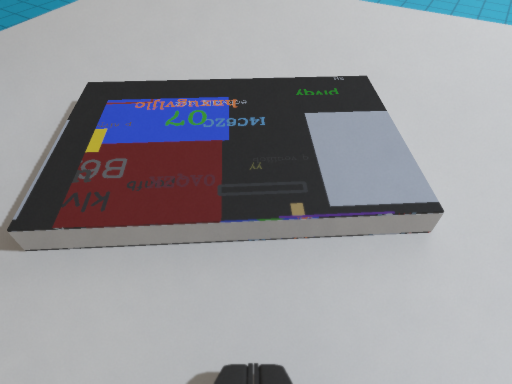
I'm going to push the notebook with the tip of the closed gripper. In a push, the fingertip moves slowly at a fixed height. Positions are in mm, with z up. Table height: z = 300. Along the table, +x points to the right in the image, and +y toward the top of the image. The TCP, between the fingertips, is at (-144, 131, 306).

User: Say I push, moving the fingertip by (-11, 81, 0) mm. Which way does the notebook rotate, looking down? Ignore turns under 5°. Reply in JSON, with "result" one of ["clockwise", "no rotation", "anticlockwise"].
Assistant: {"result": "no rotation"}
